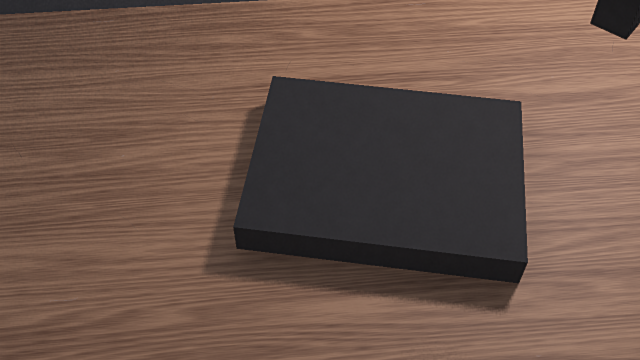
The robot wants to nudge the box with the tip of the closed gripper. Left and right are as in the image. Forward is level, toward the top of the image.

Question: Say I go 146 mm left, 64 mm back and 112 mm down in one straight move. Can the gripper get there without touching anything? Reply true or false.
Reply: true
